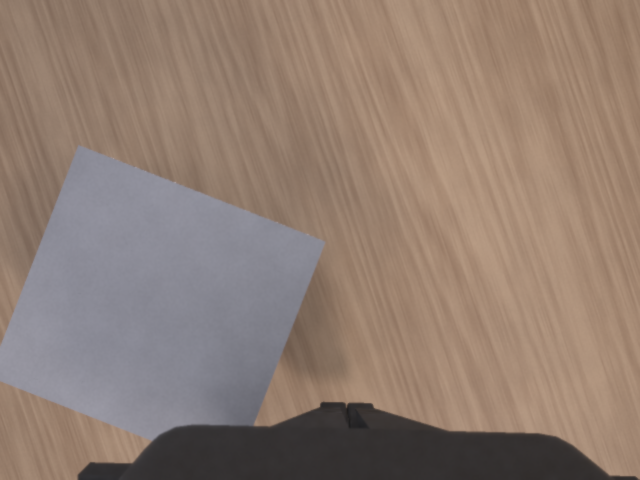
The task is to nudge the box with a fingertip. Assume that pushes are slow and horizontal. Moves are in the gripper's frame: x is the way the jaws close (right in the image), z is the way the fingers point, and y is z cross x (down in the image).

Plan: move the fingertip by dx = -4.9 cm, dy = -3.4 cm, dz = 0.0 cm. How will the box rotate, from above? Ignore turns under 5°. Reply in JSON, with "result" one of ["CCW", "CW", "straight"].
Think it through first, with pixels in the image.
The push goes from [346, 412] to [206, 310].
In the image, it goes mostly left.
The center of mass is at [179, 299]. Projected to the push's height, it's at [186, 296].
The push's line passes through the center of mass.
Pushing left, through the center of mass, slides it with almost no turn.
Answer: {"result": "straight"}

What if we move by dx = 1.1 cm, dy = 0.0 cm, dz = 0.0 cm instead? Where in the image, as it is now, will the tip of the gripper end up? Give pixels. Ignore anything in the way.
[378, 413]

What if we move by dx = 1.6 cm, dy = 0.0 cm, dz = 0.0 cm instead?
[391, 413]
